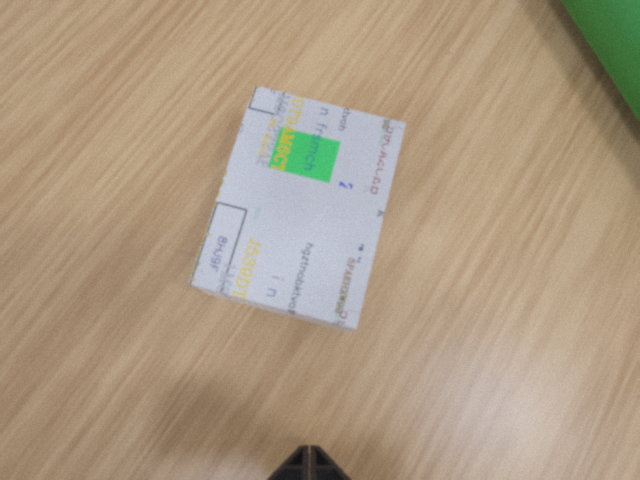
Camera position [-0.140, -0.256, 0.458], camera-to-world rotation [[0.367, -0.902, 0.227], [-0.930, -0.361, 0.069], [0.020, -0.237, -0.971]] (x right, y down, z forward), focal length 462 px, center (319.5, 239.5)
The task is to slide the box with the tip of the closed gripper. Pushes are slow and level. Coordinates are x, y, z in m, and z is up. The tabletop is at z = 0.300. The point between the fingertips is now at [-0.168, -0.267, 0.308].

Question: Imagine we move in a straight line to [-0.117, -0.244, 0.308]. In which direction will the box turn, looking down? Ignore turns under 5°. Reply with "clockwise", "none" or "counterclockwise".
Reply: none

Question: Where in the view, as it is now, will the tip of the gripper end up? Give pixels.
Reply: [303, 271]

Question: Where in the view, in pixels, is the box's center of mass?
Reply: [302, 211]

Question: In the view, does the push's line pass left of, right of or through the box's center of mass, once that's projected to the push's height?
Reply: Through it

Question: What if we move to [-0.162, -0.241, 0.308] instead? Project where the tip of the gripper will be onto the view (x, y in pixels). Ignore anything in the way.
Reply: [237, 403]

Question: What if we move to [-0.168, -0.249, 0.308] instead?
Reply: [253, 433]
